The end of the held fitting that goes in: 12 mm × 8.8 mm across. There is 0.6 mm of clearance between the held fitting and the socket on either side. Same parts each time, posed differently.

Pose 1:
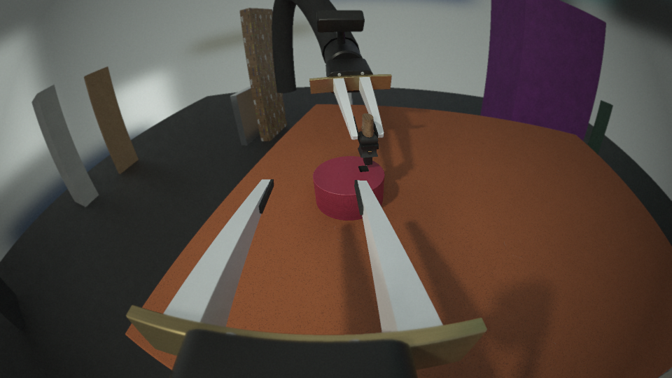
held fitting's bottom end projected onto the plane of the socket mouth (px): (367, 166)

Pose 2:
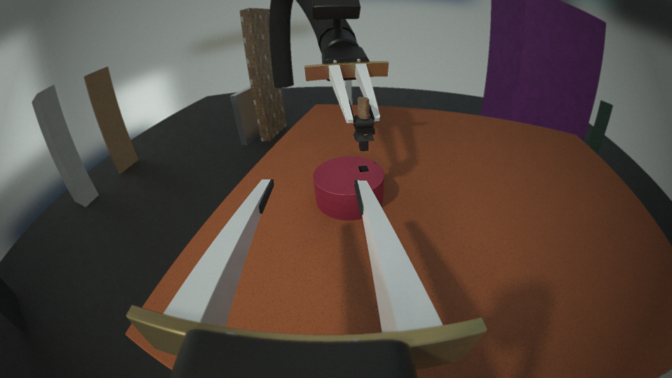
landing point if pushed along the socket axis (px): (363, 168)

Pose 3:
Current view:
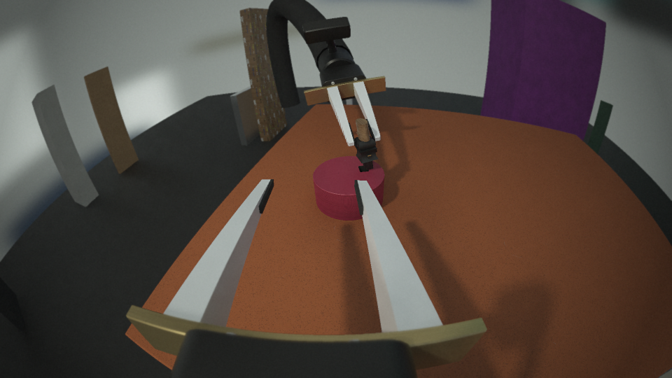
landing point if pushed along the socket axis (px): (368, 168)

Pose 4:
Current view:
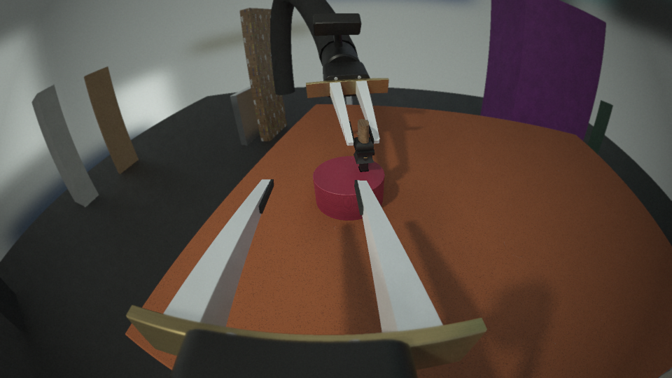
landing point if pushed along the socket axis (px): (363, 168)

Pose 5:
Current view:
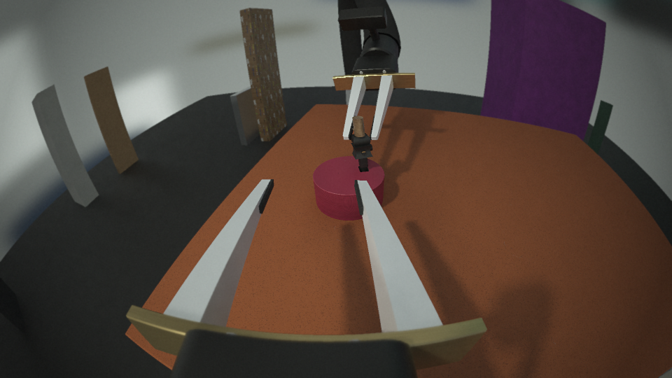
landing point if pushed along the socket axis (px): (363, 168)

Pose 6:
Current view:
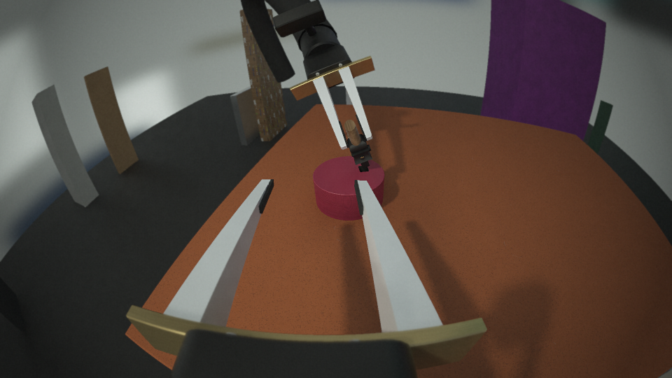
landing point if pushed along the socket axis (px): (365, 167)

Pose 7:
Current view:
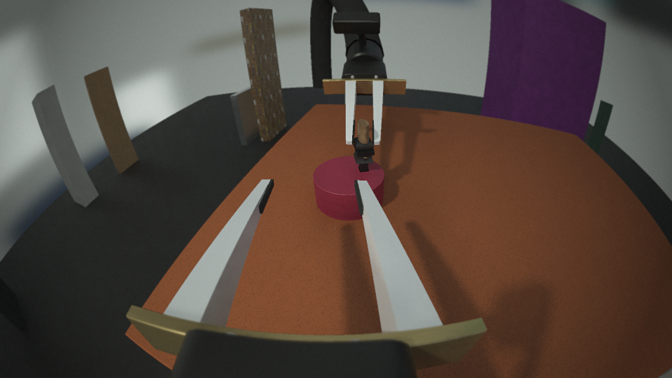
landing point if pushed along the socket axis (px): (363, 168)
